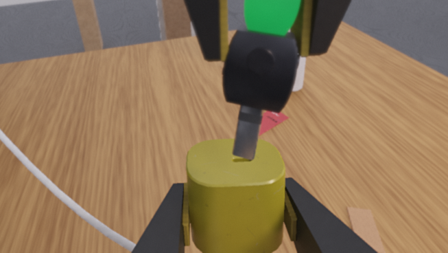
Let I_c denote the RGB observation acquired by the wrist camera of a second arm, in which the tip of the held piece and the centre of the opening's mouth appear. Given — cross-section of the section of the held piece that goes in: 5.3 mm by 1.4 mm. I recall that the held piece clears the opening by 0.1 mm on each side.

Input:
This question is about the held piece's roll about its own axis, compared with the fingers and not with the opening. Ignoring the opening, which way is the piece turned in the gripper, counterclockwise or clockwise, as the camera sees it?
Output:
It's turned clockwise in the gripper.

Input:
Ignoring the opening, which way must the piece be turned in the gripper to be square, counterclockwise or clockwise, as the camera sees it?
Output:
It must be turned counterclockwise in the gripper.

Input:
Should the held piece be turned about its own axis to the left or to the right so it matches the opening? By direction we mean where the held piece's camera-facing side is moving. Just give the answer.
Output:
right

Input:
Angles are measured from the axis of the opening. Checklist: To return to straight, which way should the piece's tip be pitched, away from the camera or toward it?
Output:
The tip should be pitched 2° away from the camera.

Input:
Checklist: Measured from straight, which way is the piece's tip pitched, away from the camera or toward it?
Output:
The tip is pitched 2° toward the camera.

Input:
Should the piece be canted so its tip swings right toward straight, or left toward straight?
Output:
Right

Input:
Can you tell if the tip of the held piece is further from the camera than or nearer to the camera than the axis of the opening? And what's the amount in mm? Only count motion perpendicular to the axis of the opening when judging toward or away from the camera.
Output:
14.0 mm nearer

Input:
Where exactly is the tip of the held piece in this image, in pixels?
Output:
(242, 156)

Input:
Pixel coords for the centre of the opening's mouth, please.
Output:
(241, 159)

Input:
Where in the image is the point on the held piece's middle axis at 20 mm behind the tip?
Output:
(257, 75)

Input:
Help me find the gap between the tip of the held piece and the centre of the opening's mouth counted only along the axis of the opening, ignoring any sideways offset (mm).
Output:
11.1

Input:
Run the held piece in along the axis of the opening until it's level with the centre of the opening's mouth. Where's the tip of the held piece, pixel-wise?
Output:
(243, 195)

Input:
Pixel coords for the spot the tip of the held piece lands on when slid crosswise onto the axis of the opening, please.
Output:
(241, 124)

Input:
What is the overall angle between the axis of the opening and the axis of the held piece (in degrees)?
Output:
10
